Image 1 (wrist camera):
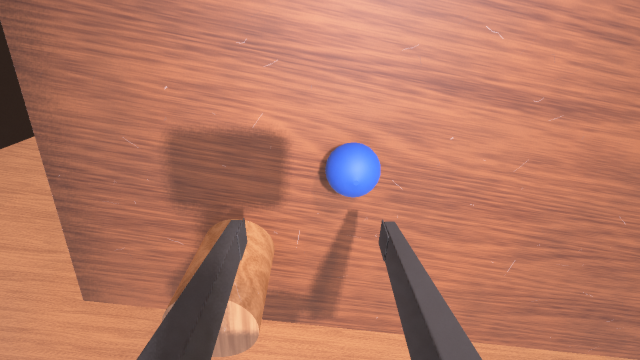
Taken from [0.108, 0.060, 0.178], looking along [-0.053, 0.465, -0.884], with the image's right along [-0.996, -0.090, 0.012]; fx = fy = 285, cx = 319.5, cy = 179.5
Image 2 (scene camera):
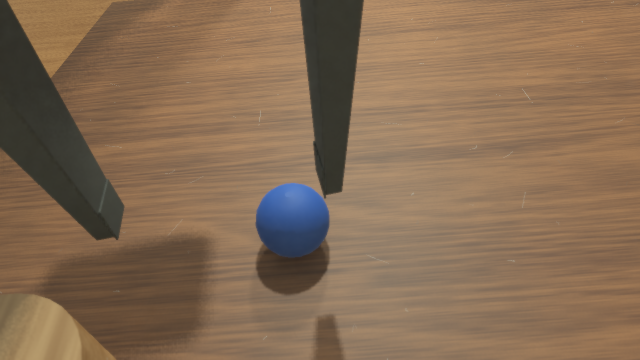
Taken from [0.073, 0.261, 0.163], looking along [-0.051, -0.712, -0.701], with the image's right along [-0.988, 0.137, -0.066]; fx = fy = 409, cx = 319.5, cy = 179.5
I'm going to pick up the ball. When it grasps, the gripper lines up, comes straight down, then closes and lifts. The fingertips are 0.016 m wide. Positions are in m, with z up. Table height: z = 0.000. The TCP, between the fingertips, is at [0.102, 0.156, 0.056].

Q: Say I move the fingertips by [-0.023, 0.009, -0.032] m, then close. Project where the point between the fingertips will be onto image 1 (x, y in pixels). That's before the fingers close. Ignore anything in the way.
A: [347, 213]

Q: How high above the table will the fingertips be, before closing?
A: 0.023 m

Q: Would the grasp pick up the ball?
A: No.
